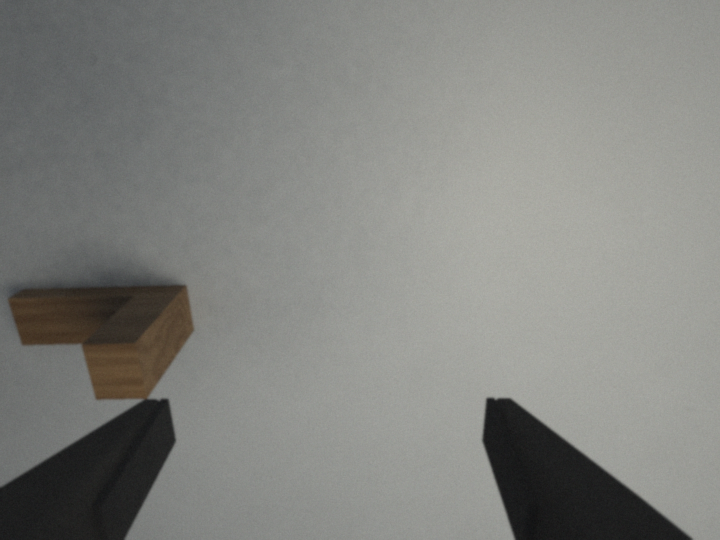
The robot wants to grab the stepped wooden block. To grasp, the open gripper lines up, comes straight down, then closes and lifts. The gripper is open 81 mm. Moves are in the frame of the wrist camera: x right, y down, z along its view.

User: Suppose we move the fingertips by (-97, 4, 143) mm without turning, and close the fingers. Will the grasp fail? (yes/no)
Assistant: no
